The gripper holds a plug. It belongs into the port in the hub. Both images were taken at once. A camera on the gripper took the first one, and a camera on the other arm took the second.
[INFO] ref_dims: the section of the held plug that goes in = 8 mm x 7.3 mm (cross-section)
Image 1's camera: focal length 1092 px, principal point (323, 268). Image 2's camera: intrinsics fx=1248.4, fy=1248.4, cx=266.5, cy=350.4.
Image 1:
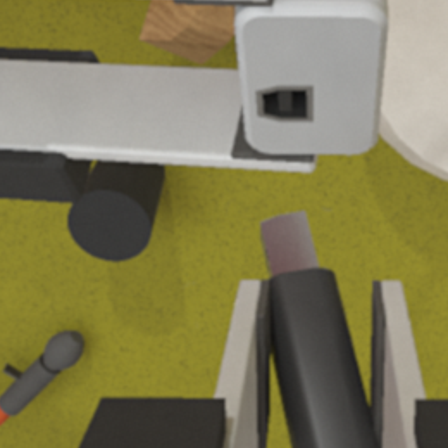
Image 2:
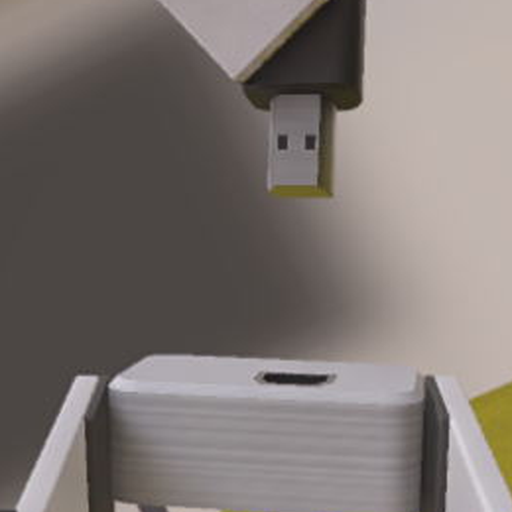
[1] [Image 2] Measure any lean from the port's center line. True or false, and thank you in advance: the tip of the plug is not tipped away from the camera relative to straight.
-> True
